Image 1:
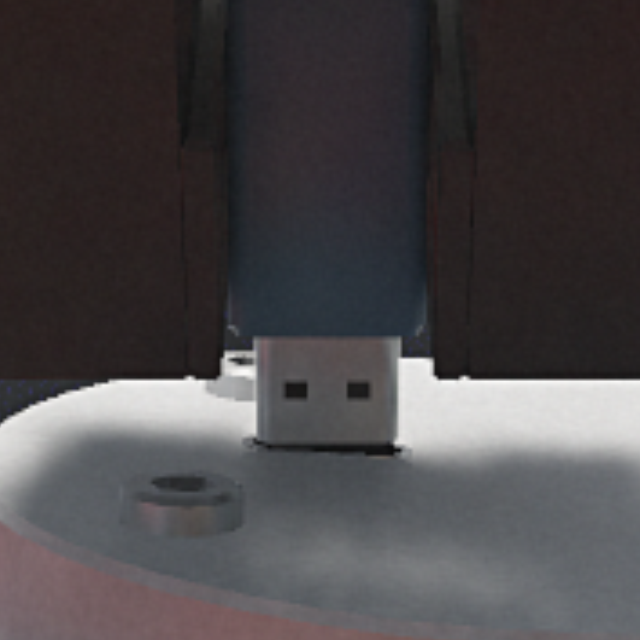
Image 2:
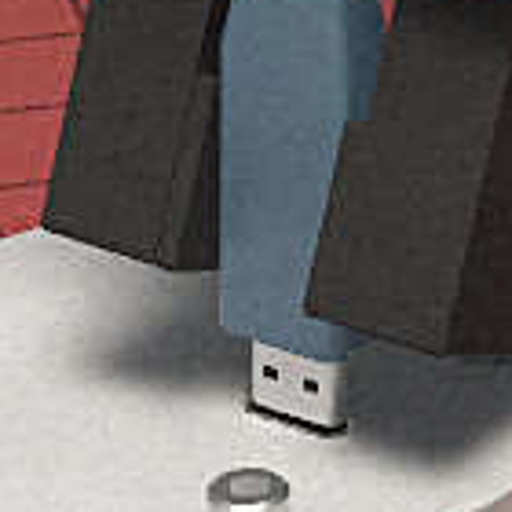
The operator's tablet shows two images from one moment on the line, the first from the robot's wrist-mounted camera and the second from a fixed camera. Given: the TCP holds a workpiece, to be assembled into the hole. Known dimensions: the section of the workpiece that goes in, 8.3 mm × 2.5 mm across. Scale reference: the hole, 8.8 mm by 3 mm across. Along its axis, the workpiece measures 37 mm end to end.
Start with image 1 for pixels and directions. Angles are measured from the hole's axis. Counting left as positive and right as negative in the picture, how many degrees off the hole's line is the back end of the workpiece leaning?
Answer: 3°

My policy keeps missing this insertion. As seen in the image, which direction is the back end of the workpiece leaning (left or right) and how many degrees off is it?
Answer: Left, 3 degrees

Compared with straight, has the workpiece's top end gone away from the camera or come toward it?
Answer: Toward

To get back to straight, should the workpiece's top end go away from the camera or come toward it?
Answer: Away
